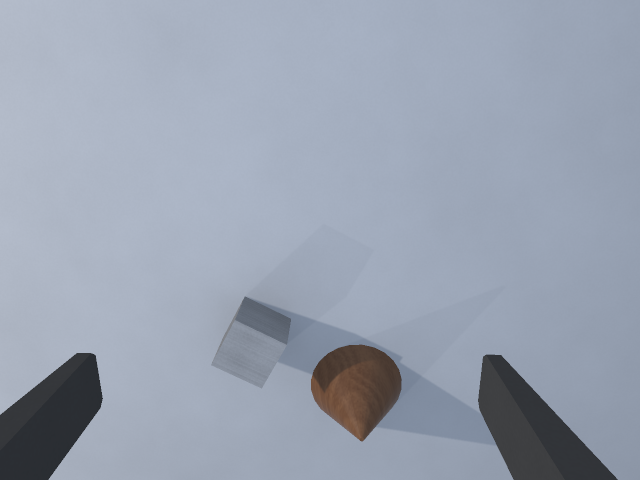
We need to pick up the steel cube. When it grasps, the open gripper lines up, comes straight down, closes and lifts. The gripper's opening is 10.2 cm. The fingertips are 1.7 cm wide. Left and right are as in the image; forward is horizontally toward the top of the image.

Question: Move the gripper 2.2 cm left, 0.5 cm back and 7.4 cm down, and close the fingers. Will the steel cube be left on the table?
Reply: Yes

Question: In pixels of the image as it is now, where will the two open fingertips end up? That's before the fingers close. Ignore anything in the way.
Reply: (130, 286) and (370, 286)

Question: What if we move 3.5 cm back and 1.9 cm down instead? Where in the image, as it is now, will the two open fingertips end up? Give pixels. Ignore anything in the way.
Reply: (141, 436) and (451, 438)

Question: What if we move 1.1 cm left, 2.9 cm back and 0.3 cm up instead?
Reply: (71, 472) and (435, 475)

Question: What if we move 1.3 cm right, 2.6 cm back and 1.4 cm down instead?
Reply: (172, 423) and (499, 425)

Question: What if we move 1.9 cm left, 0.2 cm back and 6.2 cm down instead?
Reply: (124, 291) and (380, 292)
